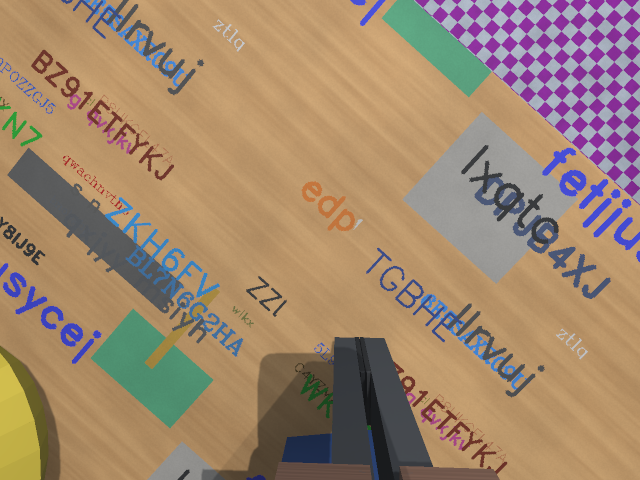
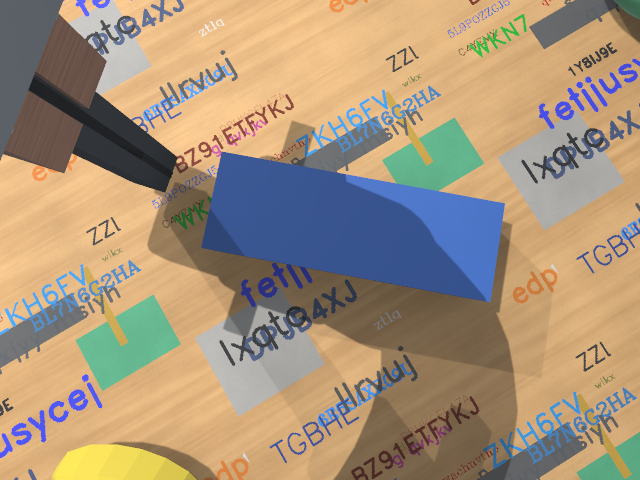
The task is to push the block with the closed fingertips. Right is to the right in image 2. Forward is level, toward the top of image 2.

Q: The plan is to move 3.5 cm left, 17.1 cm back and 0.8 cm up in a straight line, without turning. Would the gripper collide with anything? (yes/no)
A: yes
